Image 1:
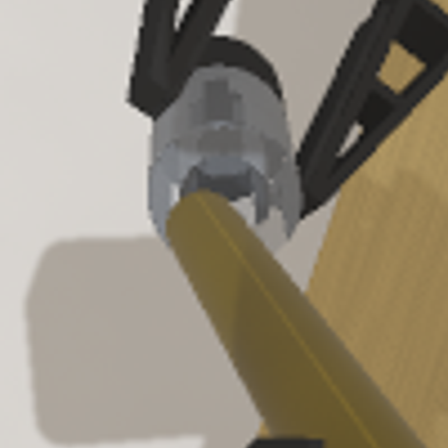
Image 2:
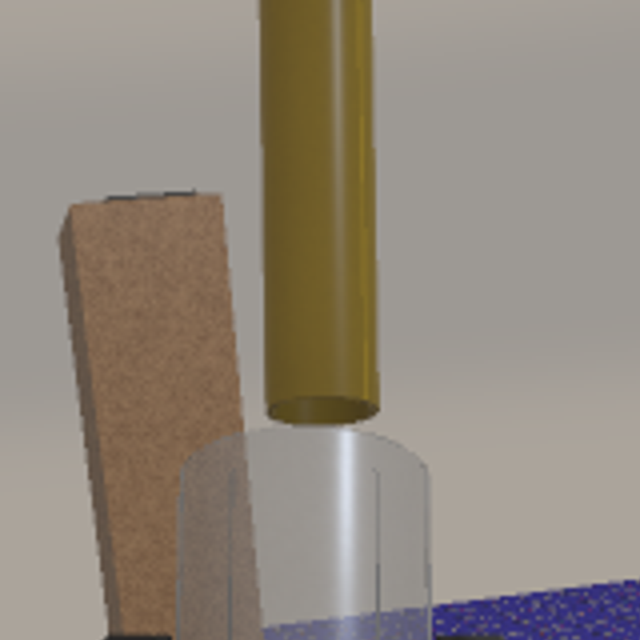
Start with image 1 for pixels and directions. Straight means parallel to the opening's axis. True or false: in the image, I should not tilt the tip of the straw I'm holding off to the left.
True

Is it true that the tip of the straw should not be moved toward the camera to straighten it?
No

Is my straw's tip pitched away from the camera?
Yes.

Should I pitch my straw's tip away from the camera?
No.

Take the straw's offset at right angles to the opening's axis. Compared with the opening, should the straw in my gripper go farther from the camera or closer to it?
It should go closer to the camera.

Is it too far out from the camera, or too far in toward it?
Too far out from the camera, 1.4 mm.

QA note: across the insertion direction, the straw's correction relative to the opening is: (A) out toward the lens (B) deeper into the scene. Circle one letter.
A

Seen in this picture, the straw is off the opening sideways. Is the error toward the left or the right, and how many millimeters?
Toward the left, 3.1 mm

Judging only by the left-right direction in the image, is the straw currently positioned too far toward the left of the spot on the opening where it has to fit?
Yes

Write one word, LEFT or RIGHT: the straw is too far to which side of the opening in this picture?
LEFT
